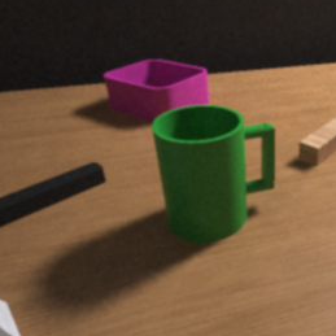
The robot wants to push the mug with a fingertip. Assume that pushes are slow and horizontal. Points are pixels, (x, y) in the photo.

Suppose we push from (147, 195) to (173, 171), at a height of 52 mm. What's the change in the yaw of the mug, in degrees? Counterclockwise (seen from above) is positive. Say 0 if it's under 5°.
-25
